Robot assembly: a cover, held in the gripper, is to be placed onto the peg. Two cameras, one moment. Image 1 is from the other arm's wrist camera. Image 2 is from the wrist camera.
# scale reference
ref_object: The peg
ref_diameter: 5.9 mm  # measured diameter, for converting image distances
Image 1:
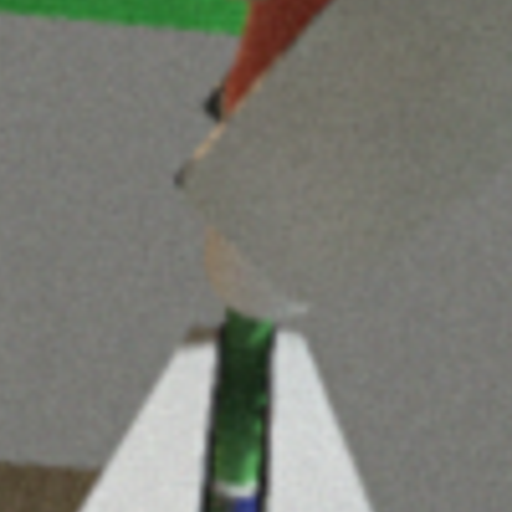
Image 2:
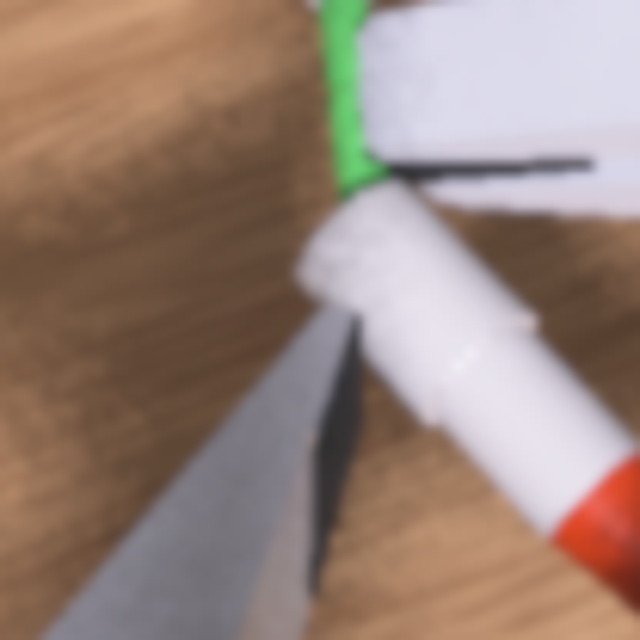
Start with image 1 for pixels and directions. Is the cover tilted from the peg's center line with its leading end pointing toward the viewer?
No

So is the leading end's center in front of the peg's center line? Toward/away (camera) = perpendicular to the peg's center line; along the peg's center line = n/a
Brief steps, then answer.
Image 1: leading end at (268, 262), peg at (249, 297)
Image 2: leading end at (353, 233), peg at (365, 203)
Let g be the gap along the axis, d the offset away from image 1's camera, and s the offset to the right in image 1
s ≈ 2.0 mm
In image 1 it looks 4.7 mm out along the axis: 0.84 g + 0.54 d = 4.7
In image 2 it looks -1.7 mm across the axis (right is positive): -1.0 d - 0.02 s = -1.7
Solving: g = 4.5 mm, d = 1.7 mm
Final answer: No
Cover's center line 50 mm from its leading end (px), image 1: (299, 39)
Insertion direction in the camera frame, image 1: [-0.05, 0.89, 0.45]
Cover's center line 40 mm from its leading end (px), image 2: (597, 497)
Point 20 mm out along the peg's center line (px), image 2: (384, 367)
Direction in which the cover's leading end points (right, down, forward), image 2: [-0.65, -0.64, 0.40]
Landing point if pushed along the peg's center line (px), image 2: (349, 197)
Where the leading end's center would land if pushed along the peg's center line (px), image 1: (265, 291)

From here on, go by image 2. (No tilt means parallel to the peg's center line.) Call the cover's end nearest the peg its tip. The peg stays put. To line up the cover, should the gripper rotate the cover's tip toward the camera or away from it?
Rotate the tip 2° toward the camera.

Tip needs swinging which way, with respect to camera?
Toward the camera.

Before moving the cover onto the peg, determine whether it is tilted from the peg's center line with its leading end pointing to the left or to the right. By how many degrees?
Left, 34°
